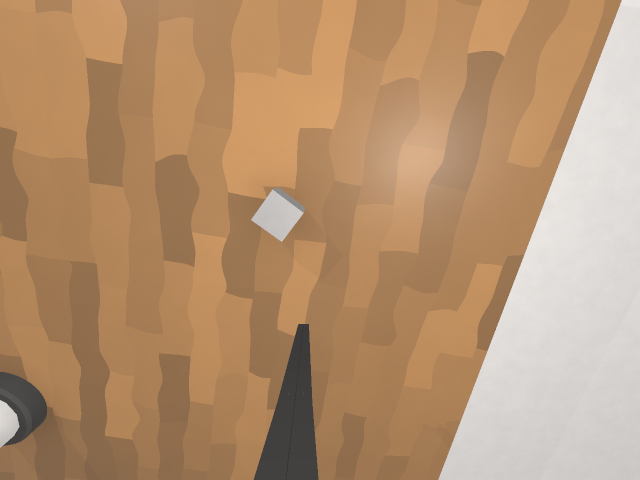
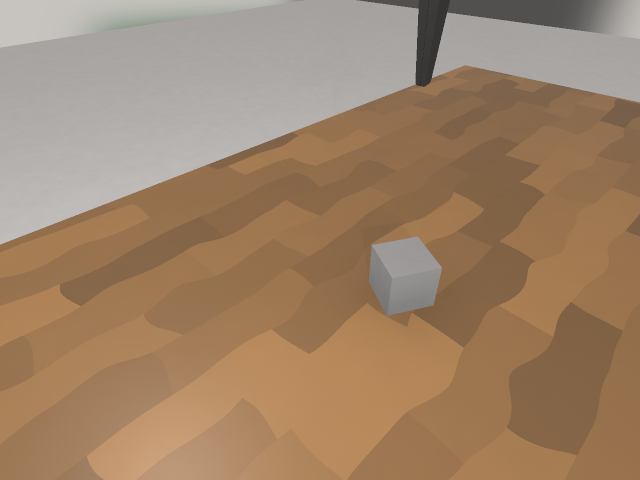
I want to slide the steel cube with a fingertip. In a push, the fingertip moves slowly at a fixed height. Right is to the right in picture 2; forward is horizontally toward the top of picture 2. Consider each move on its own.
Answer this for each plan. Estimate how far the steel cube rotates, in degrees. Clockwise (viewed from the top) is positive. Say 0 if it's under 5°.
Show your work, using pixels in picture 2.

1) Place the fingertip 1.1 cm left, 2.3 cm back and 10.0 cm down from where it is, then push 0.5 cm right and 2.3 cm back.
Center of mass: (402, 275)
Path: (393, 239) to (406, 260)
Looking along the push, its line passes 0.6 cm left of the center of mass.
Pushing on the left turns it clockwise.
Answer: 12

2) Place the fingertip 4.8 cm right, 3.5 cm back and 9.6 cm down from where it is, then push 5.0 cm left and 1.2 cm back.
Center of mass: (402, 275)
Path: (483, 244) to (412, 256)
Looking along the push, its line passes 0.8 cm right of the center of mass.
Pushing on the right turns it counterclockwise.
Answer: -17

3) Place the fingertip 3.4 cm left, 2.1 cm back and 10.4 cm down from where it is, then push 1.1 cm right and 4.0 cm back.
Center of mass: (402, 275)
Path: (360, 242) to (383, 281)
Looking along the push, its line passes 1.4 cm right of the center of mass.
Pushing on the right turns it counterclockwise.
Answer: -43

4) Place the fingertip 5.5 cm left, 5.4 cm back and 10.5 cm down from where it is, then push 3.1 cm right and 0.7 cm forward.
Center of mass: (402, 275)
Path: (331, 275) to (377, 268)
Looking along the push, its line passes 1.3 cm left of the center of mass.
Pushing on the left turns it clockwise.
Answer: 19

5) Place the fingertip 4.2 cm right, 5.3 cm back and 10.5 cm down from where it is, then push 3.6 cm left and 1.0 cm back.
Center of mass: (402, 275)
Path: (480, 274) to (427, 285)
Looking along the push, its line passes 1.1 cm left of the center of mass.
Pushing on the left turns it clockwise.
Answer: 16

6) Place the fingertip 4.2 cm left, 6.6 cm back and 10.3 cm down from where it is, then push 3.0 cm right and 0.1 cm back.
Center of mass: (402, 275)
Path: (353, 286) to (400, 287)
Looking along the push, its line passes 1.1 cm right of the center of mass.
Pushing on the right turns it counterclockwise.
Answer: -31
